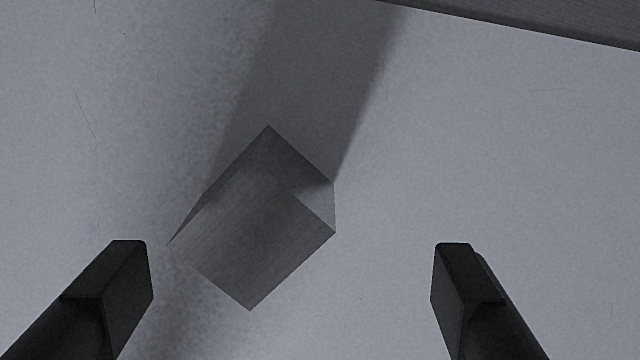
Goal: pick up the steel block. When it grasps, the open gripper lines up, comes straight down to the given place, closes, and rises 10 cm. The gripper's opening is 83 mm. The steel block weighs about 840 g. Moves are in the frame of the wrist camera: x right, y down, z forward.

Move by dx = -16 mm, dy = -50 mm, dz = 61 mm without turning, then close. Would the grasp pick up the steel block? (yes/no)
no

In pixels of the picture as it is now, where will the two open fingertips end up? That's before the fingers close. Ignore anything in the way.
(168, 125) and (360, 126)

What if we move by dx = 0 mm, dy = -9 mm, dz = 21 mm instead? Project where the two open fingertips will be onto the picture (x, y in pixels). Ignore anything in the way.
(173, 230) and (416, 232)
